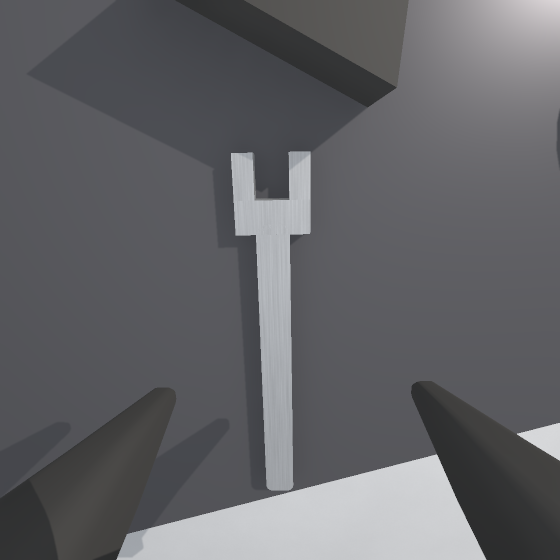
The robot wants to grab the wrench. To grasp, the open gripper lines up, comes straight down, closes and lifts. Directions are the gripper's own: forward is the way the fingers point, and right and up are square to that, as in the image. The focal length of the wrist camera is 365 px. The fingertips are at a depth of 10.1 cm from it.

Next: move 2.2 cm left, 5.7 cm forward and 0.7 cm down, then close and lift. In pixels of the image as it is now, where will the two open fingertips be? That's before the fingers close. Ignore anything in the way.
(165, 330) and (316, 326)

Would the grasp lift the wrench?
Yes.

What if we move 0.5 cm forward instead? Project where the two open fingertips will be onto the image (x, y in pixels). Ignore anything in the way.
(180, 385) and (405, 379)

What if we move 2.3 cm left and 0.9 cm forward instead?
(107, 379) and (323, 374)

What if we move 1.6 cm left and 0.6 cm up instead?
(115, 376) and (353, 370)

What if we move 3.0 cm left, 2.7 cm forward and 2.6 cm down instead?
(124, 411) and (299, 407)
